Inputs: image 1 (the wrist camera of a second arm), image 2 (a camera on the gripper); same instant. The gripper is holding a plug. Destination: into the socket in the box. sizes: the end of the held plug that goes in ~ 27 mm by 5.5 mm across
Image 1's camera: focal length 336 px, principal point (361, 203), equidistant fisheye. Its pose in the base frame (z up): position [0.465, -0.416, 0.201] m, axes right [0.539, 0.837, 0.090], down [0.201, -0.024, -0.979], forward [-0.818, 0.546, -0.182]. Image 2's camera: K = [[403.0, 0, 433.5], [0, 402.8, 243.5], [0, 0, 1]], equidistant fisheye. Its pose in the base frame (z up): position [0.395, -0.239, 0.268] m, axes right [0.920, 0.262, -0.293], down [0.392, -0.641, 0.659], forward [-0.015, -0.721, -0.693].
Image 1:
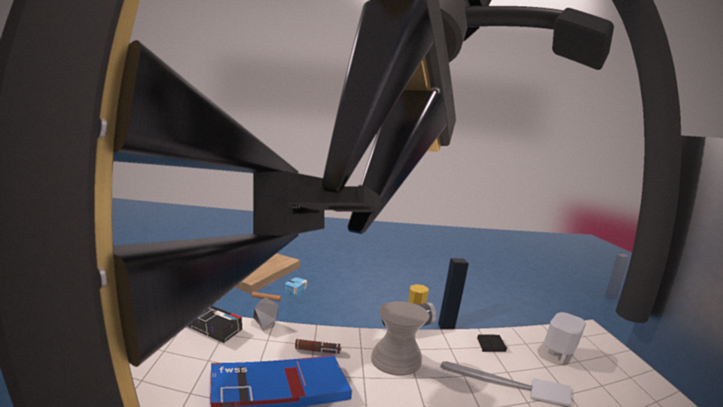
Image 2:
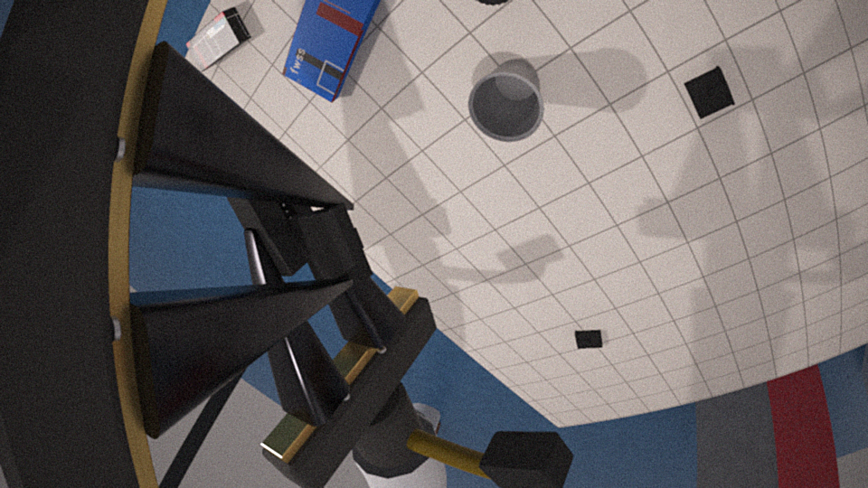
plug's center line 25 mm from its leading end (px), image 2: (346, 243)
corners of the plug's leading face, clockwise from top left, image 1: (286, 187), (314, 197), (314, 210), (285, 202)
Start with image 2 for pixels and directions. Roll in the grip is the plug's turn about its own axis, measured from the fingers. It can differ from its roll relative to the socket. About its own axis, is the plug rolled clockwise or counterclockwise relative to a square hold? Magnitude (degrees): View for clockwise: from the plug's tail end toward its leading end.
counterclockwise, 28°
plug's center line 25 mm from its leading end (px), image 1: (363, 199)
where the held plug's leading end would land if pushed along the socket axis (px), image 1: (295, 199)
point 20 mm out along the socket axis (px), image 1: (352, 207)
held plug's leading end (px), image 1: (301, 199)
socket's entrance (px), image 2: (294, 220)
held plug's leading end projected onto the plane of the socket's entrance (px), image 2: (302, 247)
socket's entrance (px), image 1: (307, 206)
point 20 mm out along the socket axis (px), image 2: (325, 215)
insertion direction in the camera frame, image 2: [-0.81, 0.05, 0.59]
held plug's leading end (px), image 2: (306, 247)
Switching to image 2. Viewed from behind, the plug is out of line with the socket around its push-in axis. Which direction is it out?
Clockwise
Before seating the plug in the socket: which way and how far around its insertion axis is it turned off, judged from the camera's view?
clockwise 7°
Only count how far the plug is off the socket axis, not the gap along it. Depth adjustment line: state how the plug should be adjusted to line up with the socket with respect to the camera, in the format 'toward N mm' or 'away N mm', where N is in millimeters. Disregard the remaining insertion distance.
toward 2.4 mm
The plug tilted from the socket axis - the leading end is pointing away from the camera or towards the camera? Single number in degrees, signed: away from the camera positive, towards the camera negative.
0
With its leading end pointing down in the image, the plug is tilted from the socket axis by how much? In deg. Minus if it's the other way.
+1
